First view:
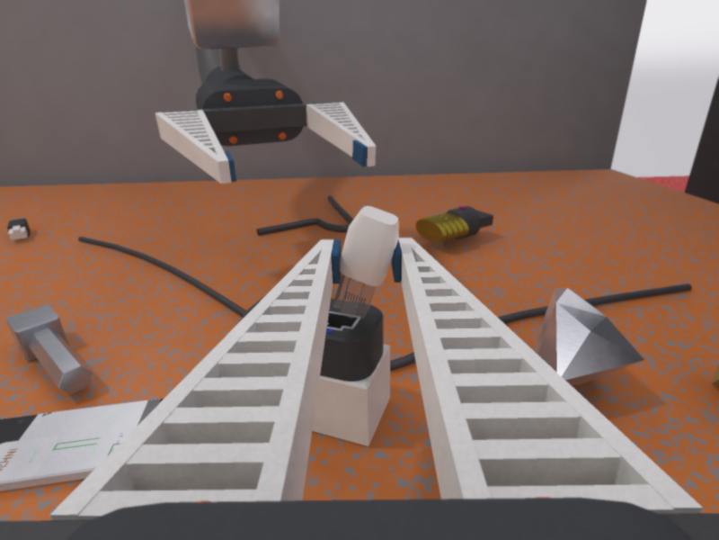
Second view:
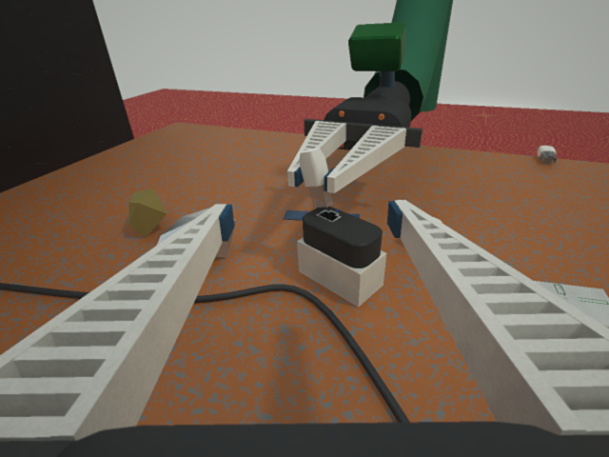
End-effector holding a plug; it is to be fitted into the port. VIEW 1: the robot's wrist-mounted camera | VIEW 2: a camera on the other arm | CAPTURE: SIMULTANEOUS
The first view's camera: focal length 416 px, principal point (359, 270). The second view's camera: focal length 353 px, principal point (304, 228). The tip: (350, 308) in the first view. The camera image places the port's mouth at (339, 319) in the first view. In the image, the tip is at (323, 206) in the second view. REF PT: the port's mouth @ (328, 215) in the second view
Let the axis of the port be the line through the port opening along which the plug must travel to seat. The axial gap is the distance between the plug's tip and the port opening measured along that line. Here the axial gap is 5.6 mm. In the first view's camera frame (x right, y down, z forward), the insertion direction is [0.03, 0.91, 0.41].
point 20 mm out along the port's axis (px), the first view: (336, 269)
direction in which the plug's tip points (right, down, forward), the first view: [-0.25, 0.83, 0.50]
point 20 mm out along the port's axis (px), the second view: (328, 188)
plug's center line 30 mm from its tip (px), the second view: (312, 161)
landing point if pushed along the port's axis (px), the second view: (323, 213)
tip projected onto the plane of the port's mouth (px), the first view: (351, 321)
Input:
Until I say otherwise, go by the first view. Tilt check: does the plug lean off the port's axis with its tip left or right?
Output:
left
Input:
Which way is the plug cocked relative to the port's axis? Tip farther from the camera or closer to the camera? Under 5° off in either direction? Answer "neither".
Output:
farther
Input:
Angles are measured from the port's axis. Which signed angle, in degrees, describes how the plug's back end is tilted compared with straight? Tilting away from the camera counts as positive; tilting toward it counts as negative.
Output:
-8°
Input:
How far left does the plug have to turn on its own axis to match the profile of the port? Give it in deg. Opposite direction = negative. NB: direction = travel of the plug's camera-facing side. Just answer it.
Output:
3
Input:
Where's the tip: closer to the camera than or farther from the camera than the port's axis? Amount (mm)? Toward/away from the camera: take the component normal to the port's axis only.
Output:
closer, 1.9 mm
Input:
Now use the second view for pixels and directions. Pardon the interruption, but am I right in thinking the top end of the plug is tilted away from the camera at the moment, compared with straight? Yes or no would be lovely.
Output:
Yes
